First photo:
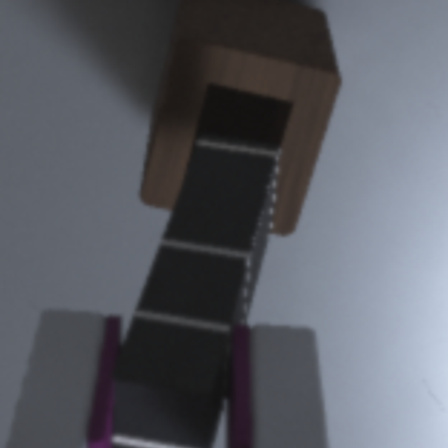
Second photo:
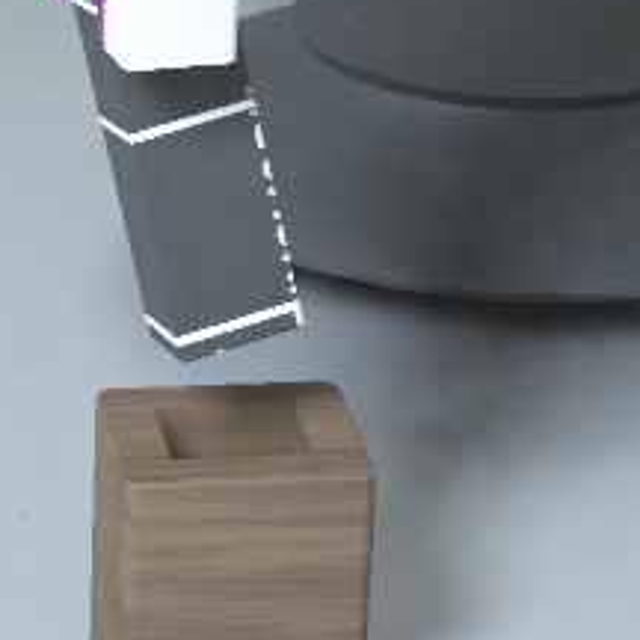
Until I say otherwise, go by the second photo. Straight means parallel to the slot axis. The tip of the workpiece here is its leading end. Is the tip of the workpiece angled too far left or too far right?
Too far right
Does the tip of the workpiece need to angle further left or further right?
Further left
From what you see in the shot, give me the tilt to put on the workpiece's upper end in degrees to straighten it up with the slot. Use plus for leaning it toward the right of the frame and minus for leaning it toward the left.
14°
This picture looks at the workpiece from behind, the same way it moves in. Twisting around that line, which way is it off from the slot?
Counterclockwise.
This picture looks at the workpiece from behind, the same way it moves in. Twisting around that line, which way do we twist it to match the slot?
Clockwise.
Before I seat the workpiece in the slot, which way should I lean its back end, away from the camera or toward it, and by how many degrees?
Toward the camera, by 5 degrees.
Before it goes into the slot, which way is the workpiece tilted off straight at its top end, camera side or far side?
Far side
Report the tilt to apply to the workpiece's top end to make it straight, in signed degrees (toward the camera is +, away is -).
+5°
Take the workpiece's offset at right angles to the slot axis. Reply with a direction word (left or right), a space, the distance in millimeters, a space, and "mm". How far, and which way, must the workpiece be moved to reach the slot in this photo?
right 1.2 mm
